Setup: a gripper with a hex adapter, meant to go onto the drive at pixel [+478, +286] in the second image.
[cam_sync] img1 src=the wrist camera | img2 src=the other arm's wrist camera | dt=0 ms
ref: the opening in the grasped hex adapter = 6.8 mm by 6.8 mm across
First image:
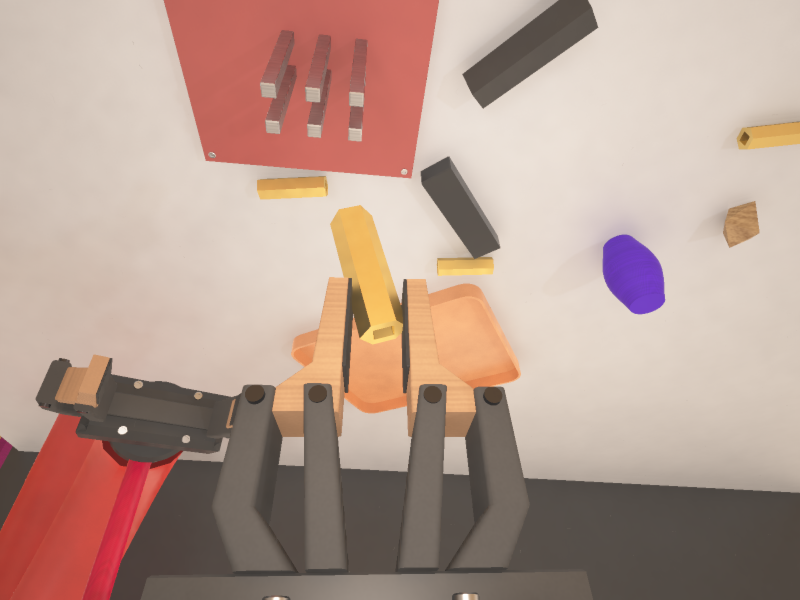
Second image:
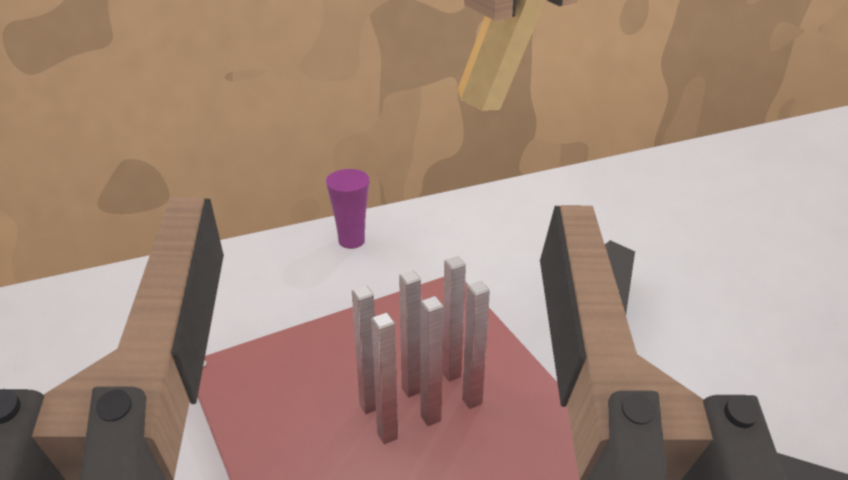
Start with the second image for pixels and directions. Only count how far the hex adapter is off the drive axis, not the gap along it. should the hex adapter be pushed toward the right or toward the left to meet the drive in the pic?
toward the right

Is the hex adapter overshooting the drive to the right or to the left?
left

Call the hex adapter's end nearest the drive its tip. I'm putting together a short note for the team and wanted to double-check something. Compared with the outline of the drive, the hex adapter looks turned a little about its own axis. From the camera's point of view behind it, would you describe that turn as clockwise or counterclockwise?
Counterclockwise

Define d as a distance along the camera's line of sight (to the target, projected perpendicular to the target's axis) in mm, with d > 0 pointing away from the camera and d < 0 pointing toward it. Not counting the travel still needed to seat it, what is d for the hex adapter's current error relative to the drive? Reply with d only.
7.7

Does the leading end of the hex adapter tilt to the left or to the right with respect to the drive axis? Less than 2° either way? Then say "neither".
Left

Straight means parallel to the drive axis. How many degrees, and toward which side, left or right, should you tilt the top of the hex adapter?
18 degrees, left
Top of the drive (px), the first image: (354, 135)
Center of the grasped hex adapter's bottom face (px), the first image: (351, 219)
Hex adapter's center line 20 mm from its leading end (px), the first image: (364, 264)
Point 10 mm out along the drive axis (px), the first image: (353, 147)
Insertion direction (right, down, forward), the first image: [-0.02, -0.77, 0.63]
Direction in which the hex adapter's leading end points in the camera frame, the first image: [-0.27, -0.84, 0.47]
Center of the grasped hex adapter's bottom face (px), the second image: (478, 99)
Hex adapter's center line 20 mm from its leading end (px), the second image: (501, 42)
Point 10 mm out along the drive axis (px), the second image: (479, 264)
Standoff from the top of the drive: 70.0 mm
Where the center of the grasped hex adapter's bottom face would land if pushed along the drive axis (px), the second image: (470, 273)
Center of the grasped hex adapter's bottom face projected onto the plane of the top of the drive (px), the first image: (358, 119)
